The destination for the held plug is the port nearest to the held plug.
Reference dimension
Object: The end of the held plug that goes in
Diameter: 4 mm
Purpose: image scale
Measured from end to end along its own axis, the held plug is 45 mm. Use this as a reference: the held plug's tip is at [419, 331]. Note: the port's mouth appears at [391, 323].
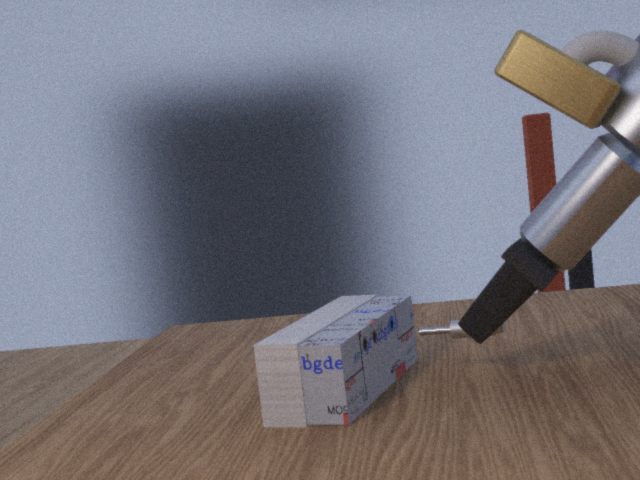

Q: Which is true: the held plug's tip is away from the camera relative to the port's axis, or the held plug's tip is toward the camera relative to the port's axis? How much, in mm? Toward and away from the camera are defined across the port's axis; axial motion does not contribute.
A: 1.5 mm toward

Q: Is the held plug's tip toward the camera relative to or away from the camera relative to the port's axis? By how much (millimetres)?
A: 1.5 mm toward

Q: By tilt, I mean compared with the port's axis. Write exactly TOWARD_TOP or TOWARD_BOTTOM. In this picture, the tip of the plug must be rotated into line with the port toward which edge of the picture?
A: TOWARD_TOP

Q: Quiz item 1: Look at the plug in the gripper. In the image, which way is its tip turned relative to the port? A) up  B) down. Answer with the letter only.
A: B

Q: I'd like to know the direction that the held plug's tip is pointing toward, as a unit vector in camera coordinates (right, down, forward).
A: [-0.94, 0.10, 0.34]

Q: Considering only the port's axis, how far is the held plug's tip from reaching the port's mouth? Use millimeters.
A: 15.5 mm

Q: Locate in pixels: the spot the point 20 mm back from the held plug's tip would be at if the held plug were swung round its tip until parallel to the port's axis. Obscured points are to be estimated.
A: [455, 330]

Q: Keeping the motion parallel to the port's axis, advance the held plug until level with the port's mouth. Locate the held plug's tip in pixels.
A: [391, 332]
